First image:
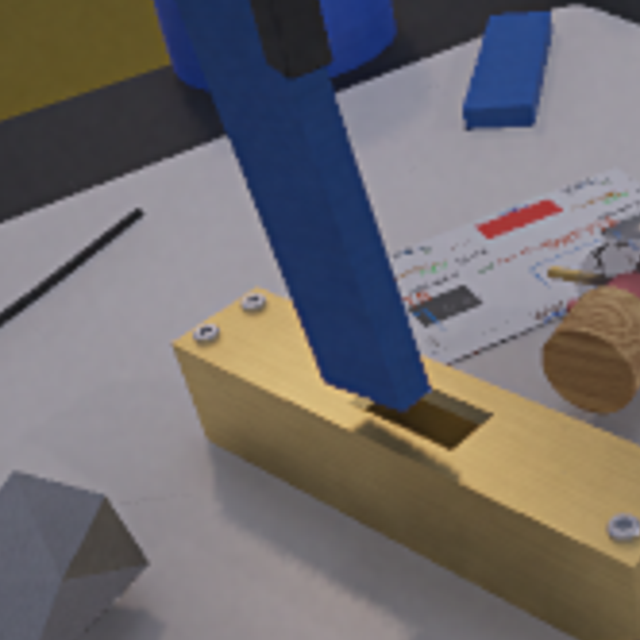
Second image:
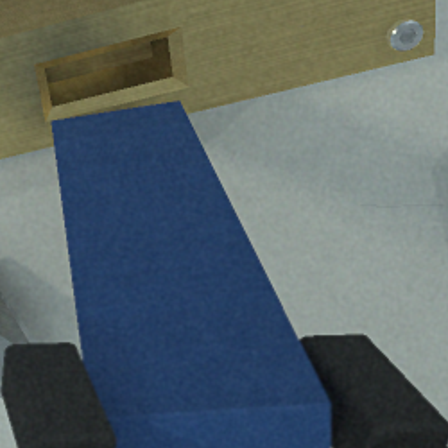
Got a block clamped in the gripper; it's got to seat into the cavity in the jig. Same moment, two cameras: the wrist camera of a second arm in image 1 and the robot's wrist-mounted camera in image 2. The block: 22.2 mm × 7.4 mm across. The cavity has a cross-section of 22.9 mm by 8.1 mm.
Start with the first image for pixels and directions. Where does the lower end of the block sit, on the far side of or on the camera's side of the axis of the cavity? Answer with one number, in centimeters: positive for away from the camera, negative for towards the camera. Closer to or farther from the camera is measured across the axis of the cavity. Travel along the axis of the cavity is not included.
-0.2
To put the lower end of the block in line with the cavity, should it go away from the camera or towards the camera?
Away
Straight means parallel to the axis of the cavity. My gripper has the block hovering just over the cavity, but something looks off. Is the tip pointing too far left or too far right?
Too far right.
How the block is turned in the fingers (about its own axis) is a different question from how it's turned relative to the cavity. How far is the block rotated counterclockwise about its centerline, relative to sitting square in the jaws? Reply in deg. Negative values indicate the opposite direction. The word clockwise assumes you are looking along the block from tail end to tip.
+13
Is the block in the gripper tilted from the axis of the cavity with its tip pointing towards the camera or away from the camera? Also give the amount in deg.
7° towards
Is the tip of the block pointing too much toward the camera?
Yes
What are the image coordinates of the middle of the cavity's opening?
(420, 408)
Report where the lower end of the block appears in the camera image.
(377, 387)
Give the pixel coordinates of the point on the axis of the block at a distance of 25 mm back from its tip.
(333, 267)
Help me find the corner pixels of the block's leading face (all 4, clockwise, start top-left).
(324, 385), (353, 364), (432, 390), (403, 413)
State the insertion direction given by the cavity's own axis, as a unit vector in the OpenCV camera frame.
[0.11, 0.78, 0.61]
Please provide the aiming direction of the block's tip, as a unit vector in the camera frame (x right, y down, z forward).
[0.22, 0.82, 0.53]
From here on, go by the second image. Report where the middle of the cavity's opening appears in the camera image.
(111, 76)
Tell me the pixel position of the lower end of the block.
(116, 128)
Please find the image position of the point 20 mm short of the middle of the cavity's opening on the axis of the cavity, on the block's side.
(143, 114)
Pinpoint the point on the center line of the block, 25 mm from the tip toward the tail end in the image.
(135, 194)
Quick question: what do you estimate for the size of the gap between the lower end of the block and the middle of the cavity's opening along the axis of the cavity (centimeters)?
0.9
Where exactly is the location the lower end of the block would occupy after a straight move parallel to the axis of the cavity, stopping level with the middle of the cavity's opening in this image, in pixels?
(103, 111)
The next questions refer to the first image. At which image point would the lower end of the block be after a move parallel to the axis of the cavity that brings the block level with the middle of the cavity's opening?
(386, 424)
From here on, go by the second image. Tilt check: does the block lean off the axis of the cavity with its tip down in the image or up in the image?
Up
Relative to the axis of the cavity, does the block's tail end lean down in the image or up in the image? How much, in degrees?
2° down
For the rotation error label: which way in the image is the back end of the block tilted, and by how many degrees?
Left, 8°
